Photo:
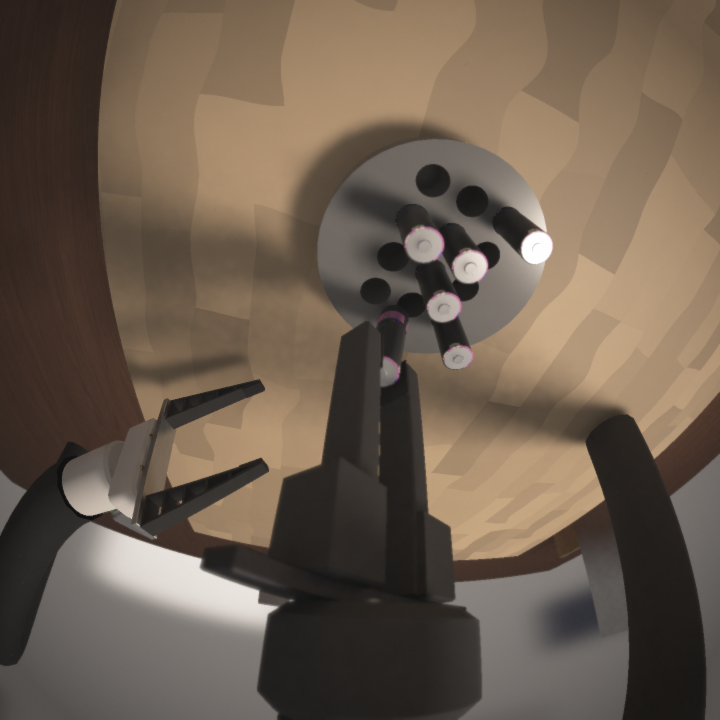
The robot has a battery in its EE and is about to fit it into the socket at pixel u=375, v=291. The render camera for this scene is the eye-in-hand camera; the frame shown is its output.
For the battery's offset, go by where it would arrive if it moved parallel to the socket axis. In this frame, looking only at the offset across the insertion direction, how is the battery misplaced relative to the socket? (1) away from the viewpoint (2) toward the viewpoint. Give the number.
1

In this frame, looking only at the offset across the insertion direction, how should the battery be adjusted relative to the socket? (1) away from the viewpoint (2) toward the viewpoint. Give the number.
2

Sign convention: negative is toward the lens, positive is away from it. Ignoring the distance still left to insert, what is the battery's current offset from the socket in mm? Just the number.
19.6

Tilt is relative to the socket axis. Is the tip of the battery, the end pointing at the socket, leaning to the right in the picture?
Yes

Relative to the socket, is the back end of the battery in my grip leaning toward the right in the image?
No

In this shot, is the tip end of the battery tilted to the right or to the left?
It's tilted to the right.

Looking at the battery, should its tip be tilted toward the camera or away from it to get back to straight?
toward

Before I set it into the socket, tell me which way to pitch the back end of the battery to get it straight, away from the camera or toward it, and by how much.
Away from the camera by 11°

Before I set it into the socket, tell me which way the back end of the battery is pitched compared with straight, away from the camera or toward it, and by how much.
Toward the camera by 11°

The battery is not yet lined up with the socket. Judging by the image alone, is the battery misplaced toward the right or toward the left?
Toward the right

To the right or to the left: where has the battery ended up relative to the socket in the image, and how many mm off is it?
To the right, 10.2 mm
